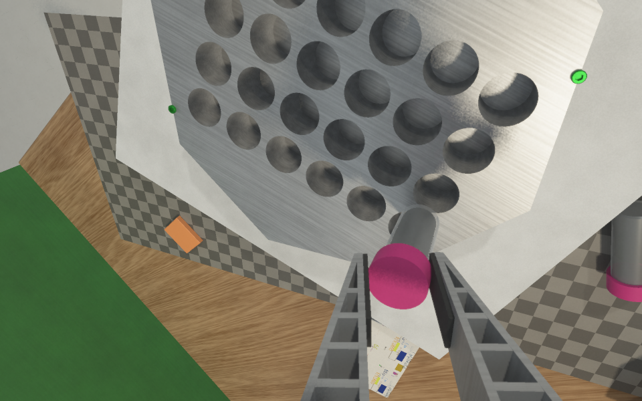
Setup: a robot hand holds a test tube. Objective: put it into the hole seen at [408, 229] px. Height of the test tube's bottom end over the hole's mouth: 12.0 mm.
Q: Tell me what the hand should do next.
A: Swing the test tube's tail end 6° farther from the camera, pivoting on its tip. Move the test tube 4.6 mm left and 15.9 mm farther from the camera. Then push it straight in.

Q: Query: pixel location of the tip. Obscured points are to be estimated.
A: (419, 221)

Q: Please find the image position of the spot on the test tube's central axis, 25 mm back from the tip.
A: (411, 242)

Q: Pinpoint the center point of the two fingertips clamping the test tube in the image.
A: (397, 266)

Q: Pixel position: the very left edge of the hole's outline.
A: (388, 223)

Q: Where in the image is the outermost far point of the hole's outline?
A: (403, 244)

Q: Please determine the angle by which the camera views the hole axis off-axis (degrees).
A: 35

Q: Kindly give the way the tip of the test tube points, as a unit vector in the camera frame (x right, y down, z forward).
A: [0.38, -0.38, 0.84]

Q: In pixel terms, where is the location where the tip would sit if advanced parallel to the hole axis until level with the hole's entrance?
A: (422, 211)

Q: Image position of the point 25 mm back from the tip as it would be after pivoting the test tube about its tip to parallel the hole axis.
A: (411, 246)
